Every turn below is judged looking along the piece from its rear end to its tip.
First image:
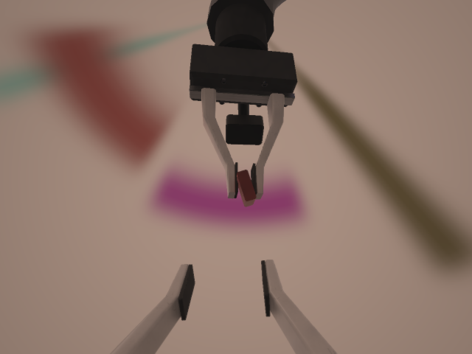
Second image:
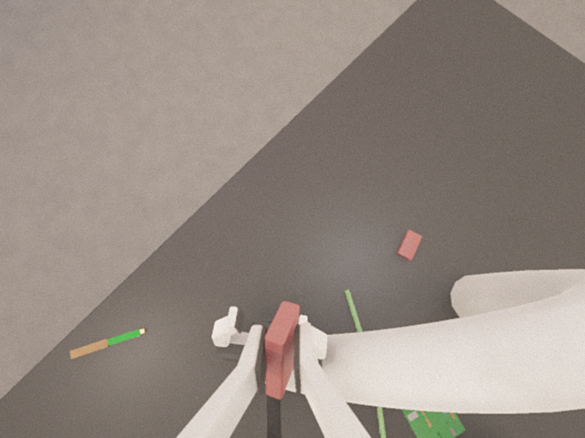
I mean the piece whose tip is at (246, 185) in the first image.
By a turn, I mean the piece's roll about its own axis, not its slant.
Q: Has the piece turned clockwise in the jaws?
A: Yes
